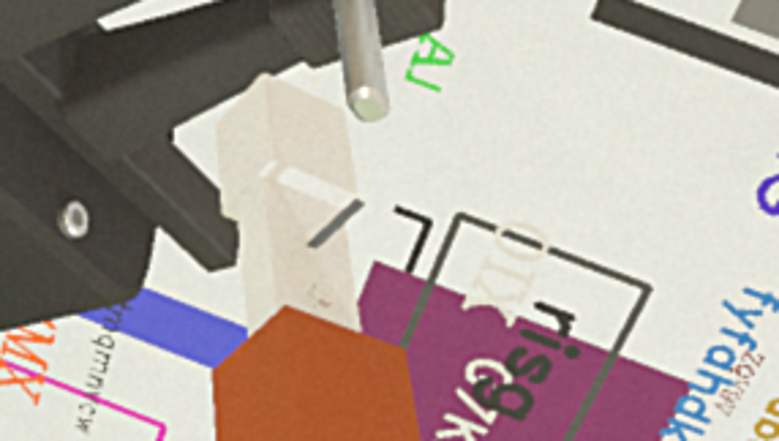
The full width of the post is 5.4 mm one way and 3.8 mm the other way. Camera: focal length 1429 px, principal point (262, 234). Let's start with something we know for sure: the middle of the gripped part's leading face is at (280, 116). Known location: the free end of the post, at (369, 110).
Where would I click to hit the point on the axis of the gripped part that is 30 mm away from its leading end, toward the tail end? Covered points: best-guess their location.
(308, 359)

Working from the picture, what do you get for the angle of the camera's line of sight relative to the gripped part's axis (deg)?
45°

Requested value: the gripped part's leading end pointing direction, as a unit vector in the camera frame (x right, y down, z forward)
[-0.07, -0.76, 0.64]

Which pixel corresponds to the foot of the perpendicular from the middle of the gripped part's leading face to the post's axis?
(371, 126)

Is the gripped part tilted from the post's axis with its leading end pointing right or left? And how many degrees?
Left, 1°

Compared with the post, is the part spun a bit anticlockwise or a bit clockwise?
anticlockwise

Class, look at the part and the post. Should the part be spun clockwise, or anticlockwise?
clockwise

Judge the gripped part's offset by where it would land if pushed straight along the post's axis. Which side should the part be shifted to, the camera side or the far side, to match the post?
The far side, 3 mm.

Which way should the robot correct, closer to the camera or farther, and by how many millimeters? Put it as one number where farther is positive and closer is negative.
+3 mm
